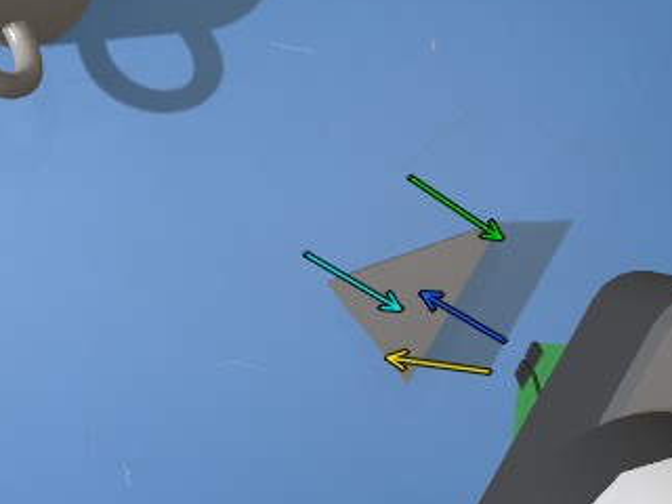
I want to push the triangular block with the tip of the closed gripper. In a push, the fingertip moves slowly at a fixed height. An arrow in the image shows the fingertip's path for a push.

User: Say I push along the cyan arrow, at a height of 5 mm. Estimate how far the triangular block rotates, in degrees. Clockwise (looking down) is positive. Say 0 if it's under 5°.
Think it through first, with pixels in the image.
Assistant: The push goes from (306, 254) to (399, 308).
In the image, it goes mostly right.
The center of mass is at (414, 291).
The push's line passes below the center of mass.
Pushing right, below the center of mass, turns it counterclockwise.
Answer: -27
